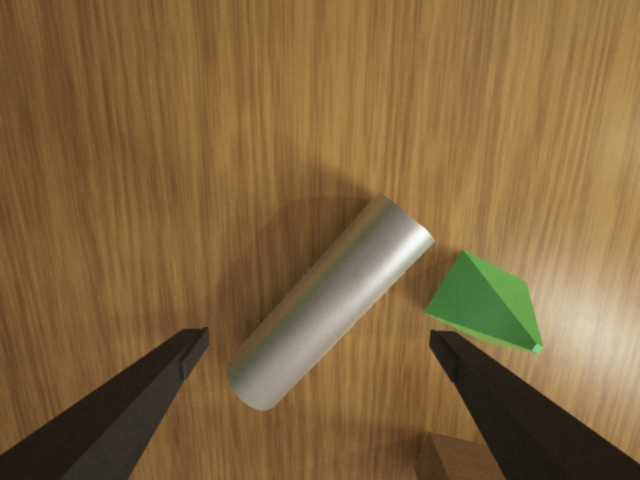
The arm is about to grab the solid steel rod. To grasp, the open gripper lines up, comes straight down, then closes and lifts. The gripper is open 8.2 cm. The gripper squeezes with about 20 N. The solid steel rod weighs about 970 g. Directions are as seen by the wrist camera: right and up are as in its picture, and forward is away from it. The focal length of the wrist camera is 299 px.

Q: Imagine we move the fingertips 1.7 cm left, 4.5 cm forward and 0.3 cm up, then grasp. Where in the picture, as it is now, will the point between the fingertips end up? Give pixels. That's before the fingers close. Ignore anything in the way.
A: (287, 303)

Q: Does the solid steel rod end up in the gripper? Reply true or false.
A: false
